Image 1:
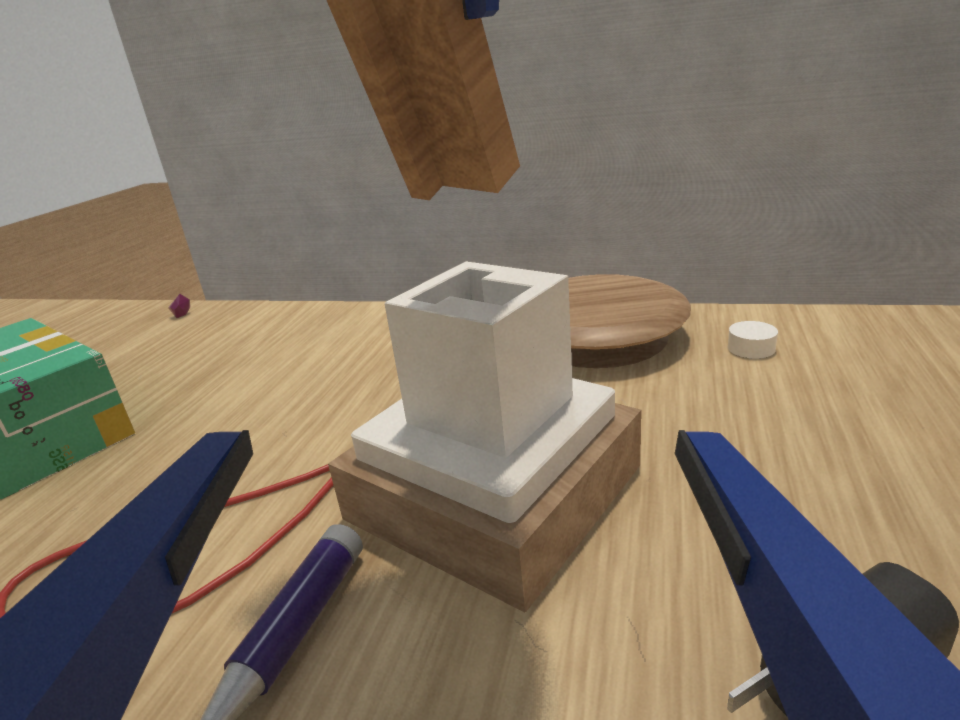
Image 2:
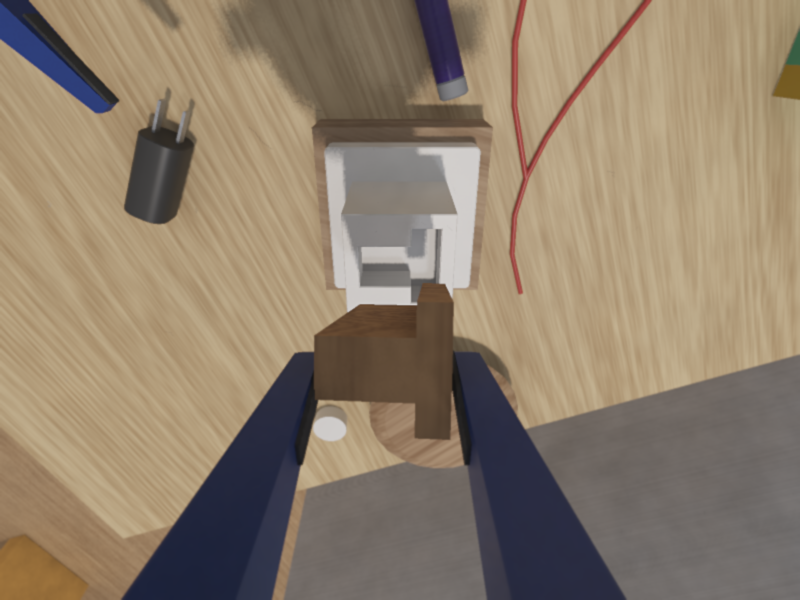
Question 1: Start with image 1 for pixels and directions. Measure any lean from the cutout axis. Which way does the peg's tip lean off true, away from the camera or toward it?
Away
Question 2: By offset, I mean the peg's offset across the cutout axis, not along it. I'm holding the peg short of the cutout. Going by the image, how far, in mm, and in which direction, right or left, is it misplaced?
2.2 mm, right
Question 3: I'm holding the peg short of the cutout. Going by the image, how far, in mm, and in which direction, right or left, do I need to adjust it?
2.2 mm, left
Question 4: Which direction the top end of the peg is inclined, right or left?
It is inclined to the left.
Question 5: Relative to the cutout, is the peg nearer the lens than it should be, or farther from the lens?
Farther
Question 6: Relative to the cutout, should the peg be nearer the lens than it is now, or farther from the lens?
Nearer
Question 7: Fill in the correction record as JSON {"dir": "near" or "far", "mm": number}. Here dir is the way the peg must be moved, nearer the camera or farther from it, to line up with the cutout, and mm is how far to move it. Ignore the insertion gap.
{"dir": "near", "mm": 4.1}
